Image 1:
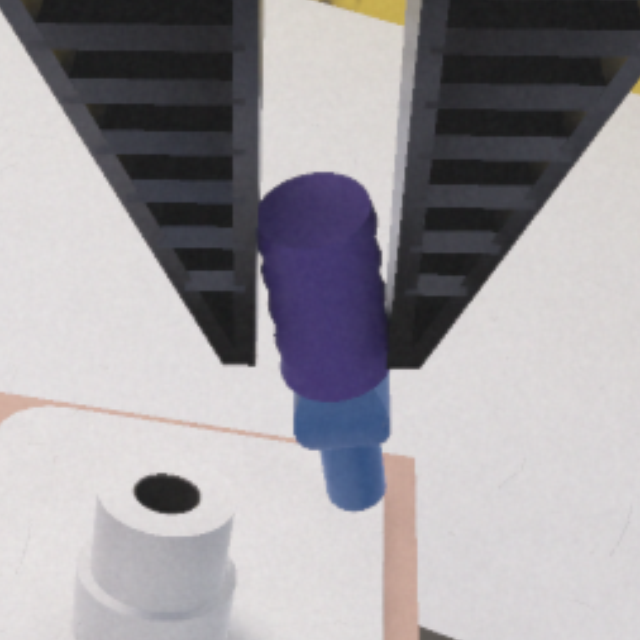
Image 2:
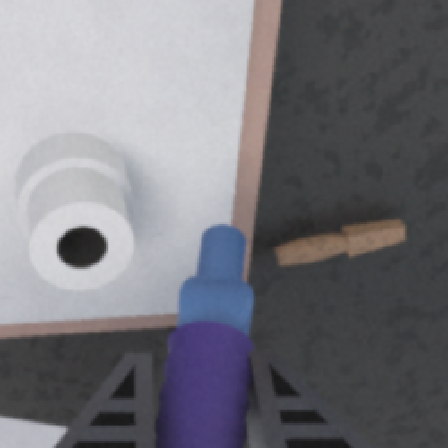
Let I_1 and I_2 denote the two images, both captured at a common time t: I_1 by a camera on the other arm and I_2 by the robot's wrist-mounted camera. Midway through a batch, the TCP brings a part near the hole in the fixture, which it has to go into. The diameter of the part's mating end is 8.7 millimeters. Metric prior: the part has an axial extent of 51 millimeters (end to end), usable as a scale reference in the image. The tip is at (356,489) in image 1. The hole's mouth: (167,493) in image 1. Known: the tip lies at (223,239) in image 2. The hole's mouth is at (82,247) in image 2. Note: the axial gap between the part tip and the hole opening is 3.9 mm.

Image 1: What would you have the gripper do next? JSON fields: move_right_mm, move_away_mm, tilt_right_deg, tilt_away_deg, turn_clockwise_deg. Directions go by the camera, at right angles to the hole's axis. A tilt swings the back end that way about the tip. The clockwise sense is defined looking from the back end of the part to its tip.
{"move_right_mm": -27.0, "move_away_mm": -3.9, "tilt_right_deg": 15, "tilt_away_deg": 16, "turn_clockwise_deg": 0}
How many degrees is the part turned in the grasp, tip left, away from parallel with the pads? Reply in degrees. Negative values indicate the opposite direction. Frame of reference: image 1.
-9
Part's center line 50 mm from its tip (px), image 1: (313,217)
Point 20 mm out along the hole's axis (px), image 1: (183,375)
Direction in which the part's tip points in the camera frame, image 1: [0.18, 0.58, 0.80]
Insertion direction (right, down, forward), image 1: [-0.13, 0.75, 0.65]
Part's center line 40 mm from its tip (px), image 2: (202,415)
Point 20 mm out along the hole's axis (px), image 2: (92,309)
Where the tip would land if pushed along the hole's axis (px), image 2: (219,228)
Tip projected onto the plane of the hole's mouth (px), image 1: (351,511)
